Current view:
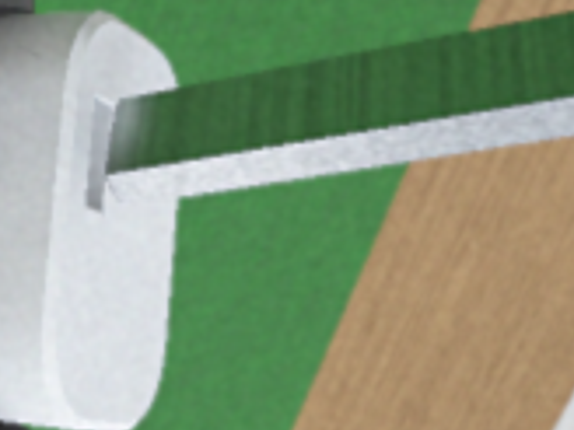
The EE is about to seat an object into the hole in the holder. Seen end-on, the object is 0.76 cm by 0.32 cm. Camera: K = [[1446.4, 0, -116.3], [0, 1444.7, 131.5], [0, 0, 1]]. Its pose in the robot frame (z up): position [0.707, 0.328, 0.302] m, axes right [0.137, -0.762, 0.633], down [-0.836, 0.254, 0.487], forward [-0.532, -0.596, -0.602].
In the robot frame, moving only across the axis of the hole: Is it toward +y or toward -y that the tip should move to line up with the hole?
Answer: -y
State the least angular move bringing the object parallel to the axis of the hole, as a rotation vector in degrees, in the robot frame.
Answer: [-5, -9, -1]
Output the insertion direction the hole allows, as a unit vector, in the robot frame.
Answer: [-0.39, 0.34, -0.86]
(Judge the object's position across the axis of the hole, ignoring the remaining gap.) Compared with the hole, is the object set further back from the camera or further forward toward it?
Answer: Further forward
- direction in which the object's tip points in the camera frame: [-0.86, 0.17, 0.49]
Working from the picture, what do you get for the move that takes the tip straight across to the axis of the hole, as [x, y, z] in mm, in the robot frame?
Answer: [-1.0, -1.8, -0.3]
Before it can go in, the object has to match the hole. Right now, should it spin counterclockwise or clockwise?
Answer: counterclockwise
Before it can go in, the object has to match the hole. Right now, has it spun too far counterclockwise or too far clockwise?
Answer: clockwise
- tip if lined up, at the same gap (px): (126, 155)
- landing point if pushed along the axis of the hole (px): (89, 151)
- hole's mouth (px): (100, 155)
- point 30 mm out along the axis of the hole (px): (544, 163)
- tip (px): (115, 152)
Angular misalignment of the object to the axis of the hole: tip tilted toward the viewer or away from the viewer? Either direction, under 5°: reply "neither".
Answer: neither
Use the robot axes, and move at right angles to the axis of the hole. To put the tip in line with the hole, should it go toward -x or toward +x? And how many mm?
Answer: 1.0 mm -x
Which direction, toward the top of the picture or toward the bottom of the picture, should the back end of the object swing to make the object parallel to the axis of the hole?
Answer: down
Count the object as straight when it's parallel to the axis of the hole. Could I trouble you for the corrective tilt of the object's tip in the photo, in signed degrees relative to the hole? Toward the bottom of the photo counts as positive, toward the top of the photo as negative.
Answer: -10°
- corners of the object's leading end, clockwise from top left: (114, 99), (130, 129), (117, 206), (100, 176)
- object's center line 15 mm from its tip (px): (325, 115)
